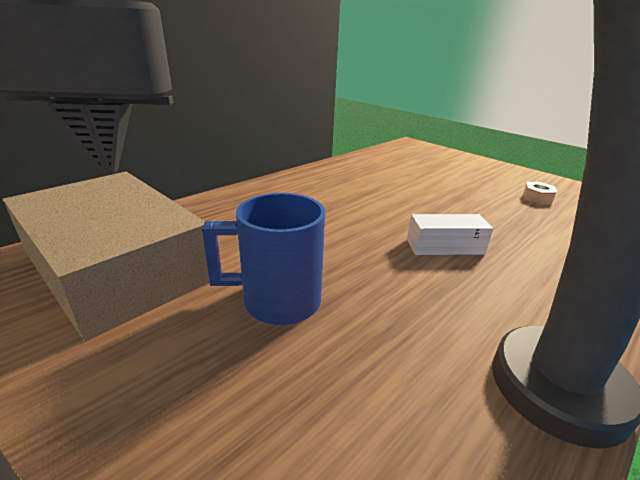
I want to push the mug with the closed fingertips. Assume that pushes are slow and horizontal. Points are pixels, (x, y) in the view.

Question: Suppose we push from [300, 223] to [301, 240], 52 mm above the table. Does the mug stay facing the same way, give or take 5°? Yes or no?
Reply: No

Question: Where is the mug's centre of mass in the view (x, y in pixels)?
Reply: [275, 262]
